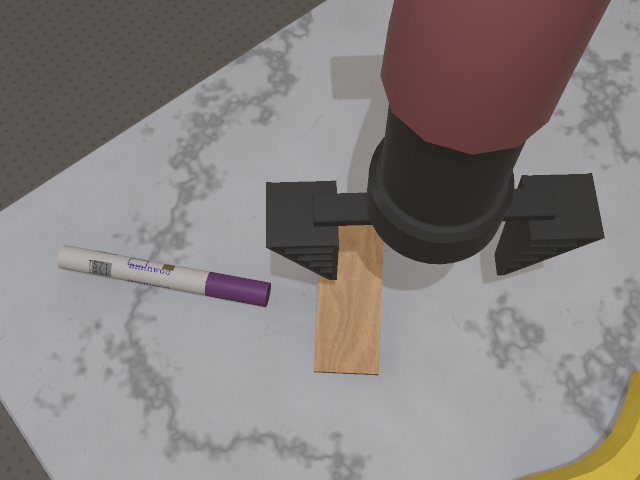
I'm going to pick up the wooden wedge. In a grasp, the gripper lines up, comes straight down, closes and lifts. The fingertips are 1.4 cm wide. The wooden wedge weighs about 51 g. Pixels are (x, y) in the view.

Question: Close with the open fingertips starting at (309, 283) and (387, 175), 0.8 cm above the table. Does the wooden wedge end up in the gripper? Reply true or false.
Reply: false
